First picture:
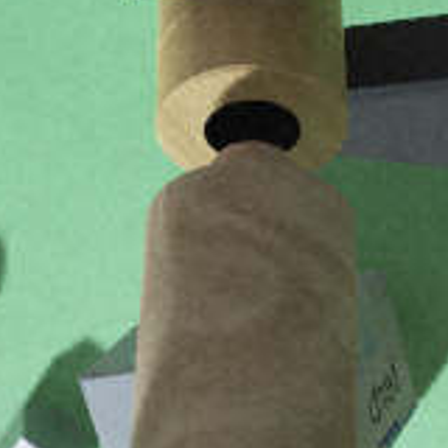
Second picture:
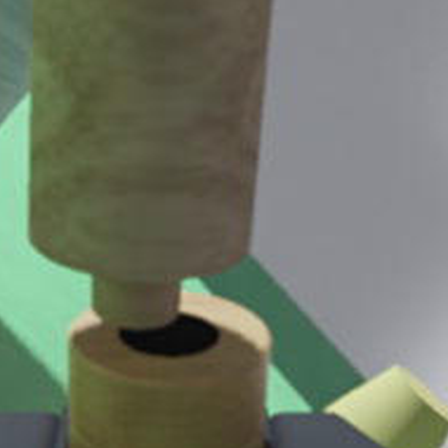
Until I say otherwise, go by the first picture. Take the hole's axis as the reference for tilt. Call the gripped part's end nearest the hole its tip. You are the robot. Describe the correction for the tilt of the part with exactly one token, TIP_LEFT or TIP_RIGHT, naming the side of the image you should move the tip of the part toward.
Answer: TIP_LEFT

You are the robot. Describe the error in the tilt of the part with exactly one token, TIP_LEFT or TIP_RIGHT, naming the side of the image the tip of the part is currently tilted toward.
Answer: TIP_RIGHT

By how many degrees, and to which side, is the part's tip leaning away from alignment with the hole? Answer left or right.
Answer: 2 degrees, right

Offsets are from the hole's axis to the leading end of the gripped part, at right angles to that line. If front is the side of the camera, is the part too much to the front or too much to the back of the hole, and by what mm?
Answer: Too much to the back, 3 mm.

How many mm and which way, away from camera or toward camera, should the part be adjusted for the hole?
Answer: 3 mm toward the camera.

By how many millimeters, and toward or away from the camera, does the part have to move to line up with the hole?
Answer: 3 mm toward the camera.
